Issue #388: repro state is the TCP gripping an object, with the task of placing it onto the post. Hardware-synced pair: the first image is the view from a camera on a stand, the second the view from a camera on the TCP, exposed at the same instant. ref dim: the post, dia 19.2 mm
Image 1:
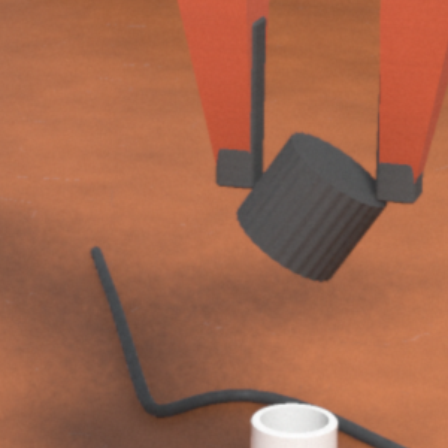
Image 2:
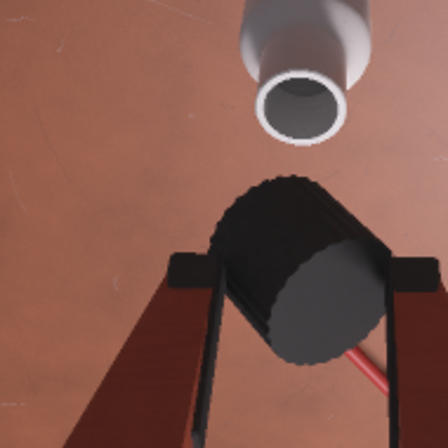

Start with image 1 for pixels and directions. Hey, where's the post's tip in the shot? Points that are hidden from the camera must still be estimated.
(294,419)
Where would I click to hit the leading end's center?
(284,243)
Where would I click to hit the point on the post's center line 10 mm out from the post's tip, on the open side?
(295,378)
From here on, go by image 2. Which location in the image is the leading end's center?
(272,237)
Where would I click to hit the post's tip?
(300,109)
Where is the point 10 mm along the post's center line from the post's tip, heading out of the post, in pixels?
(298,137)
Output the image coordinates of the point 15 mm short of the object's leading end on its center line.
(316,283)
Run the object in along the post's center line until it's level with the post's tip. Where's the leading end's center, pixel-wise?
(284,106)
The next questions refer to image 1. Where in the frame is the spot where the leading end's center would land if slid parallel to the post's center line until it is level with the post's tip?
(280,416)
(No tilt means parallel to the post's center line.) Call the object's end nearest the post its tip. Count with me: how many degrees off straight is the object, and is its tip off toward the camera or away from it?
5 degrees, away from the camera.
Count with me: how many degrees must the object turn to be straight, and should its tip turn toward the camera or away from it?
5 degrees, toward the camera.
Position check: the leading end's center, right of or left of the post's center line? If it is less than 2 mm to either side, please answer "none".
left
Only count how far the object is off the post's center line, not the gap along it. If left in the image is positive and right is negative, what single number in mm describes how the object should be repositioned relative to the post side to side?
-3.2 mm
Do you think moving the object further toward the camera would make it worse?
No
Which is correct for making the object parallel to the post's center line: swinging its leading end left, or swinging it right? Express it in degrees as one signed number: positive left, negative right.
-33
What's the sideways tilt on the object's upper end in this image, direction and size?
Right, 33°
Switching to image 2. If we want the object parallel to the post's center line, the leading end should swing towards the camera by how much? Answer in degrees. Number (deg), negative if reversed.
8
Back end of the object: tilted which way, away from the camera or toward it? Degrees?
Toward the camera, 8°
